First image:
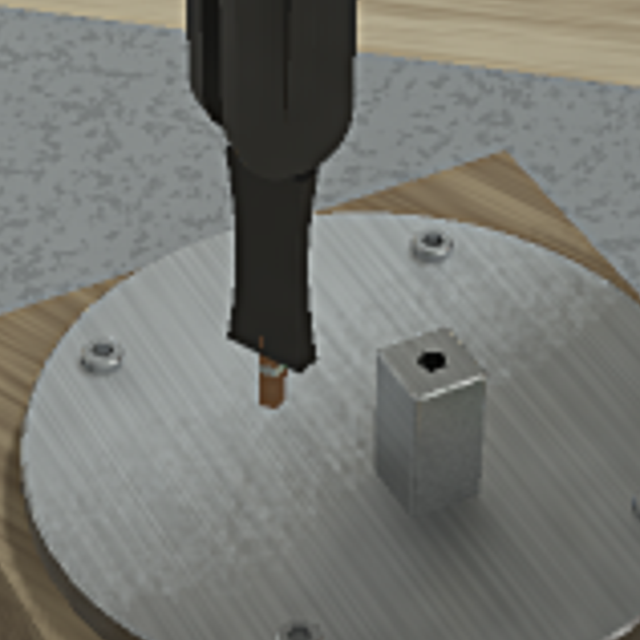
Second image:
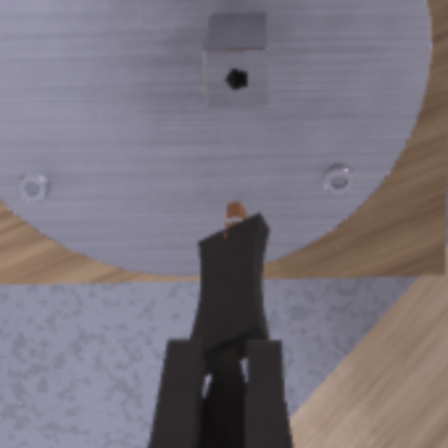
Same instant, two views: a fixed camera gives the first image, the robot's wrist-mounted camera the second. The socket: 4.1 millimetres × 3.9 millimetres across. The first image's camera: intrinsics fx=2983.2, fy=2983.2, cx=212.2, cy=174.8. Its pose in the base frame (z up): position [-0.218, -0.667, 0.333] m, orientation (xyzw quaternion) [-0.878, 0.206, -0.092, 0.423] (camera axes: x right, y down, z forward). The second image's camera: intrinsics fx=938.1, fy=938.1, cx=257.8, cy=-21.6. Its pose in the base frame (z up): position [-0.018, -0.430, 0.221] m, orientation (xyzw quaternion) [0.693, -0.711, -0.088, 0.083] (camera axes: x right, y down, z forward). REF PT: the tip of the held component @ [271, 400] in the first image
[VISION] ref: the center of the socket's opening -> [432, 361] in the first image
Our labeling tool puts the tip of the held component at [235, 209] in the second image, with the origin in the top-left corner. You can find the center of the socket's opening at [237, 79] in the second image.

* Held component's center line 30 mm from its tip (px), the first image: [271, 215]
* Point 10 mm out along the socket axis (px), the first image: [434, 302]
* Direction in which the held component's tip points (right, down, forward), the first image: [0.01, 0.78, 0.63]
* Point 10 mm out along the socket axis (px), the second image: [235, 101]
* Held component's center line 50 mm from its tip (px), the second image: [223, 414]
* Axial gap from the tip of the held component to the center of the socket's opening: 1.9 mm
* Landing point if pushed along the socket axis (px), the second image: [235, 204]
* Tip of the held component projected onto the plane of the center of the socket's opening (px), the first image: [271, 411]

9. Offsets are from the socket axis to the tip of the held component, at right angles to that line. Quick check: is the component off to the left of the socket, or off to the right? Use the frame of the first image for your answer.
It's off to the left.

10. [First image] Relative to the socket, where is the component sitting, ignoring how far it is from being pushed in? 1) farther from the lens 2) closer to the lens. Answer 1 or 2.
2

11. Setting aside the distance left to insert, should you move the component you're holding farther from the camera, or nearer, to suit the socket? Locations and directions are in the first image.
Farther

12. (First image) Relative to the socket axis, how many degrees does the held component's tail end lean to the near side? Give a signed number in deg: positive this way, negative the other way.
0

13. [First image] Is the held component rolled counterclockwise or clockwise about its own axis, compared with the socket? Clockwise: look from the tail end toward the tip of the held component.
Counterclockwise

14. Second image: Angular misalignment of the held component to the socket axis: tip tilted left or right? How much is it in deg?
0°
